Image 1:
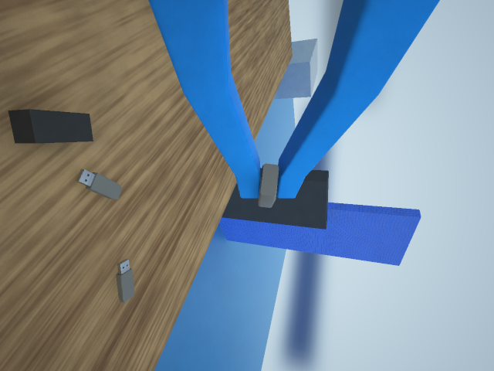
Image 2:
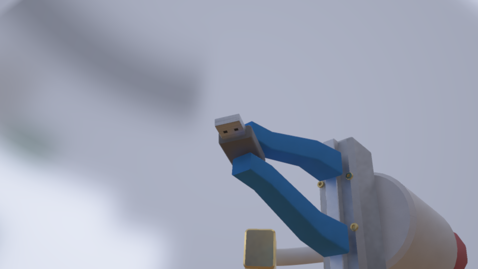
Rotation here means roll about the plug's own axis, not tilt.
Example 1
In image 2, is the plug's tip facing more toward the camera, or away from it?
toward

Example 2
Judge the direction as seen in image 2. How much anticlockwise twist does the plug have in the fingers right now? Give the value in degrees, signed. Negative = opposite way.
+7
